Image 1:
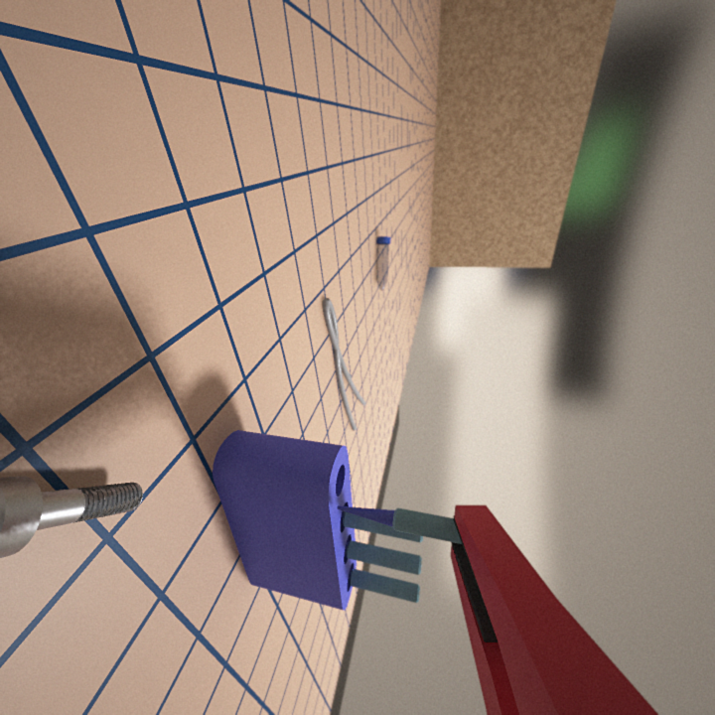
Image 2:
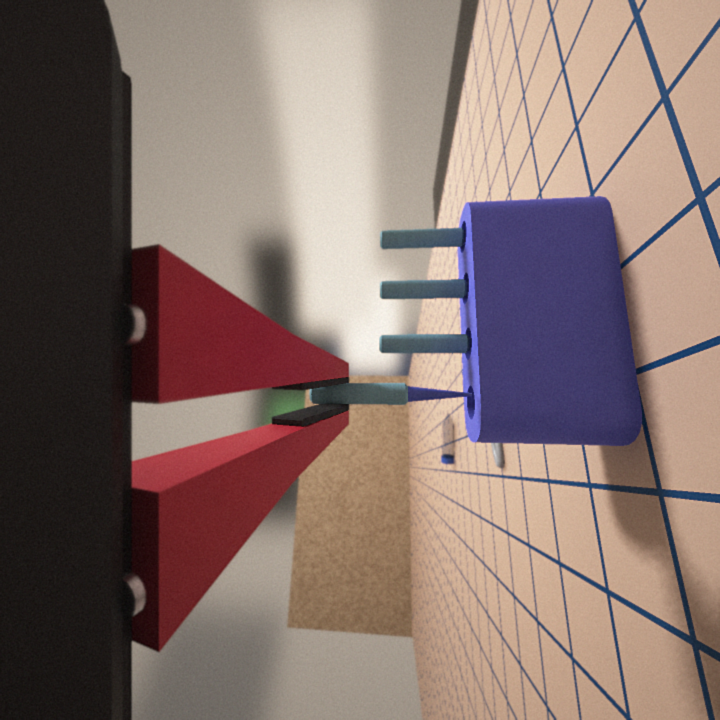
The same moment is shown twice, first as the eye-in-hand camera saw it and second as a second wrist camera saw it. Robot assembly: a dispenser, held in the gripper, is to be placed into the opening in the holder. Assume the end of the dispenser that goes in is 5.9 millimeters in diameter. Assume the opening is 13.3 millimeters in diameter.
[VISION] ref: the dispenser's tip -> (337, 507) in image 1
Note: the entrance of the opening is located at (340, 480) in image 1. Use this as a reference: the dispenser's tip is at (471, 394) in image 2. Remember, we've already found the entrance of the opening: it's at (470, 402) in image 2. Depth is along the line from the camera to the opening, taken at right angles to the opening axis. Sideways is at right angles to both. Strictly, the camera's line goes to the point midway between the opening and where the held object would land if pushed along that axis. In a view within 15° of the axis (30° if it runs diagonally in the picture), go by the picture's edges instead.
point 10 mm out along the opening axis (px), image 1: (362, 484)
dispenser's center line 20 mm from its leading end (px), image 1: (386, 517)
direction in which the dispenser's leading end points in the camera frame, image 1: [-0.97, -0.07, 0.25]
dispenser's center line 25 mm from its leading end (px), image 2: (401, 394)
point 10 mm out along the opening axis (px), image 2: (444, 402)
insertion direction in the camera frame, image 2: [1.00, 0.00, -0.10]
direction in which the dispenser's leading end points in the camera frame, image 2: [1.00, 0.00, -0.10]
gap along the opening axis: 0.0023 m
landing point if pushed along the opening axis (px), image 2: (478, 394)
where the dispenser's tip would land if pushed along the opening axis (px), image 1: (332, 506)
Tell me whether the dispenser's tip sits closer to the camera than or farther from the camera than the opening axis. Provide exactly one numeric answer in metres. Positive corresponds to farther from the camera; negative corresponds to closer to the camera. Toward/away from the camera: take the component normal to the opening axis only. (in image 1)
-0.0059
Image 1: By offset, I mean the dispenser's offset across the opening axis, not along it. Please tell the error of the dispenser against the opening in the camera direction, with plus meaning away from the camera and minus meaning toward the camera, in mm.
-5.9 mm
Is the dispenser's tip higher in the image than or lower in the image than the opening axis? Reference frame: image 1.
lower
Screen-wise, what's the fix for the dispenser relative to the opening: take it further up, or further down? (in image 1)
Take it further up on the screen.
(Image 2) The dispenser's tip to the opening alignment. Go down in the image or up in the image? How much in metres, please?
0.0029 m down
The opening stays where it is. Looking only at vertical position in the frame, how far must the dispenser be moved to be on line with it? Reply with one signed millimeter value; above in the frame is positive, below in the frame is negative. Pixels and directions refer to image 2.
-2.9 mm
